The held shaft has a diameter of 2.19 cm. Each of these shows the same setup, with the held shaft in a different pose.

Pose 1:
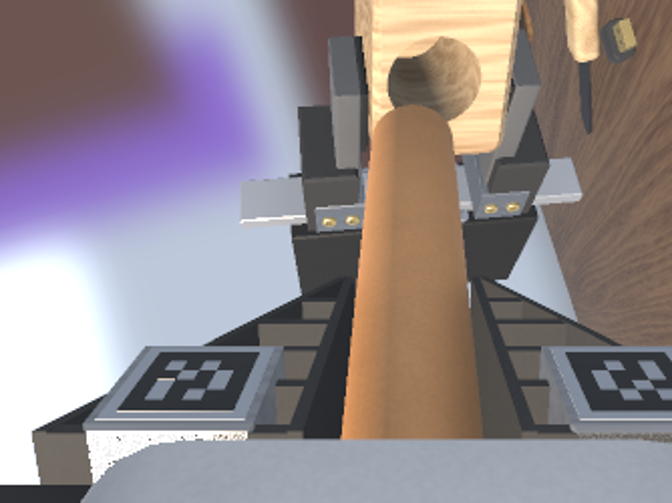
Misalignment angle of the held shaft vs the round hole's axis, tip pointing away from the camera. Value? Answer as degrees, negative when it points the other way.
4
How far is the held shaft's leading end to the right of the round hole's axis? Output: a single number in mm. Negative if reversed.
-11.0
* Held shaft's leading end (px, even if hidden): (412, 137)
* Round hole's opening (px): (434, 82)
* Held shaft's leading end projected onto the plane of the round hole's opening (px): (409, 130)
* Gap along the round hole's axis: 4.2 mm

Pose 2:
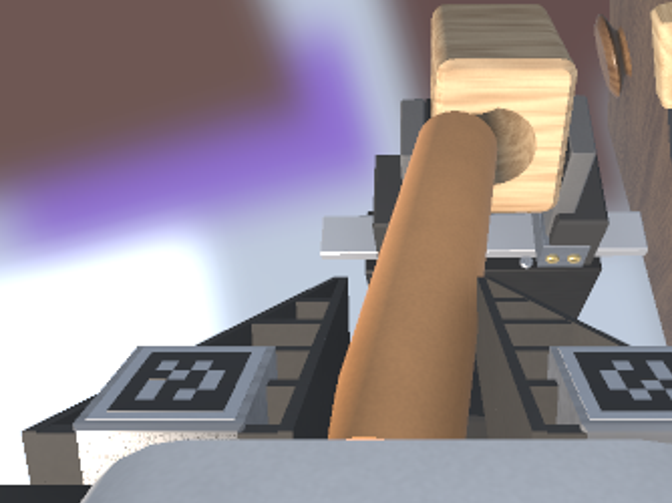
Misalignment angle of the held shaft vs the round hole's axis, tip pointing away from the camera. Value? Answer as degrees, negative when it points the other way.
2
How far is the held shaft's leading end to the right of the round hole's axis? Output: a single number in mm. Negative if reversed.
-9.3
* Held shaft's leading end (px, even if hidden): (457, 144)
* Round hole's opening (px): (492, 147)
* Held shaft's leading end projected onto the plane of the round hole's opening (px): (455, 128)
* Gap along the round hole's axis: 8.9 mm
